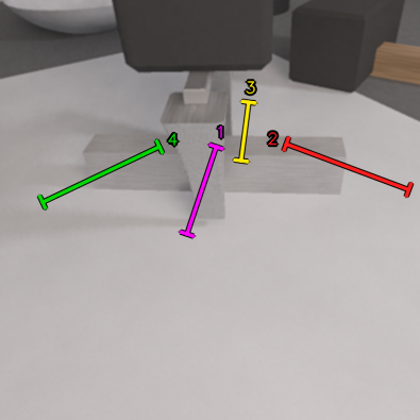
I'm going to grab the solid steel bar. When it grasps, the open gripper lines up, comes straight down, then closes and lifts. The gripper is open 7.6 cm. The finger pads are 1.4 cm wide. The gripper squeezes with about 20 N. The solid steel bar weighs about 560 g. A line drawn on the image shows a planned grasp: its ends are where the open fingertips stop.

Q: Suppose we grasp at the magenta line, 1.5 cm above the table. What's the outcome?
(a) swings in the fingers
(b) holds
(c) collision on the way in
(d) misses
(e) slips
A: b
